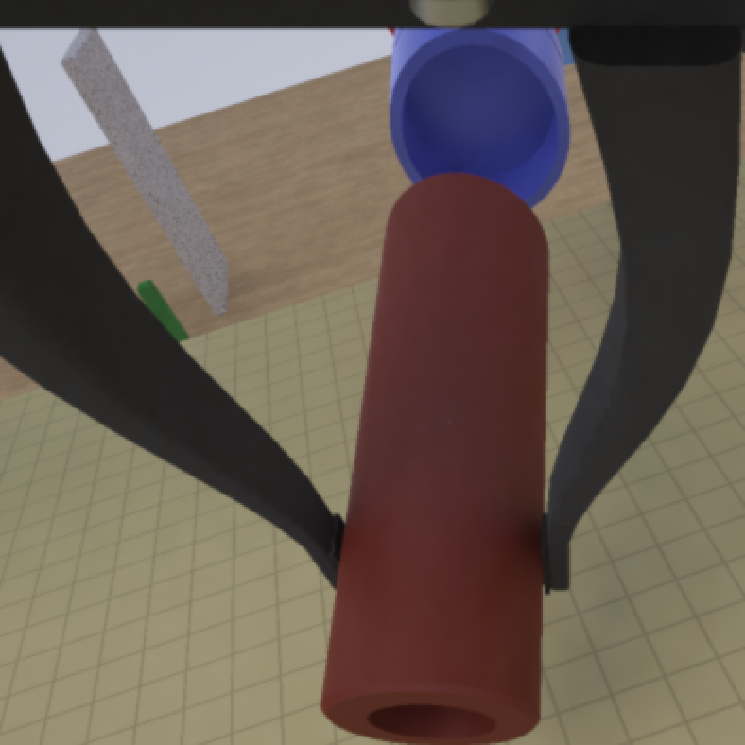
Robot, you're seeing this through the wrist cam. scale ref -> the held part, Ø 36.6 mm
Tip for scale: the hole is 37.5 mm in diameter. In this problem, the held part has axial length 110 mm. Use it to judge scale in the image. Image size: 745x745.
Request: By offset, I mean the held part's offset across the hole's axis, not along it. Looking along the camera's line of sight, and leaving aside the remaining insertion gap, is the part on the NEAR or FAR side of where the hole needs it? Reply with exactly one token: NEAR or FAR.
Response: FAR
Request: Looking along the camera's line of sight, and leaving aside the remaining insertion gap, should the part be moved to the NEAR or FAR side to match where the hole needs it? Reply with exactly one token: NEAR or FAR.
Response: NEAR
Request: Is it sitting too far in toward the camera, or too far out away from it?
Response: Too far out away from it
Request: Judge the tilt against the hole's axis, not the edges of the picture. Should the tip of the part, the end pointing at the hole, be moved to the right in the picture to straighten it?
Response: No
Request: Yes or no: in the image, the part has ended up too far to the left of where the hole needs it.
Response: Yes
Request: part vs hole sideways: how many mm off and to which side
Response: 3 mm, left
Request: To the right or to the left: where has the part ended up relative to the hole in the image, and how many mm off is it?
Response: To the left, 3 mm
